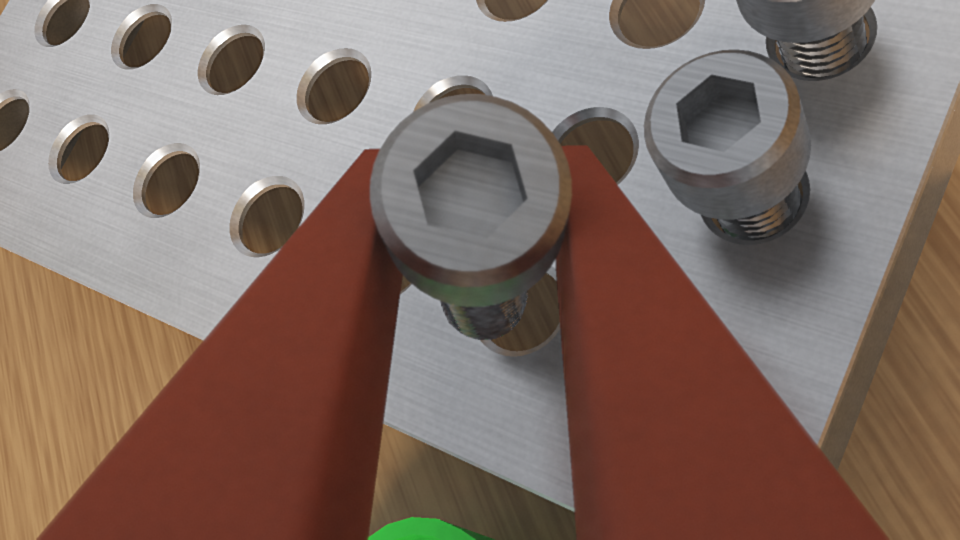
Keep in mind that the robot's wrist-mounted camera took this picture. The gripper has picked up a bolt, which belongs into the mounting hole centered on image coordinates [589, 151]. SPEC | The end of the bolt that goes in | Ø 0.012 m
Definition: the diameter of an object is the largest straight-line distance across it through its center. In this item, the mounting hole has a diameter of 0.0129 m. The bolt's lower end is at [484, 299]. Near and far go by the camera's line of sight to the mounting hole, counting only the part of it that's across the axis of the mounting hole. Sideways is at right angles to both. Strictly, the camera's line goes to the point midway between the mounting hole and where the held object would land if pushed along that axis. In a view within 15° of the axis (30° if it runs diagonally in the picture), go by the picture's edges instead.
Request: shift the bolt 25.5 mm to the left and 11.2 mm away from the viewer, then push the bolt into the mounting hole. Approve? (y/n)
No. That move goes the wrong way. Tilt the bolt's tail end 12° to the left and 21° away from the viewer, pivoting on its tip. Shift the bolt 25.5 mm to the right and 11.2 mm away from the viewer. Then push it straight in.
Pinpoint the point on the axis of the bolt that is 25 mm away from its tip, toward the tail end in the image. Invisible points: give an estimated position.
[479, 256]
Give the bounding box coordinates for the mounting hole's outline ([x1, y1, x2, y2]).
[549, 113, 631, 190]
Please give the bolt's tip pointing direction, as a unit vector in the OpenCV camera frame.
[0.03, 0.23, 0.97]
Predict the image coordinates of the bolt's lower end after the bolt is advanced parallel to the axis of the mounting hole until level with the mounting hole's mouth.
[503, 315]
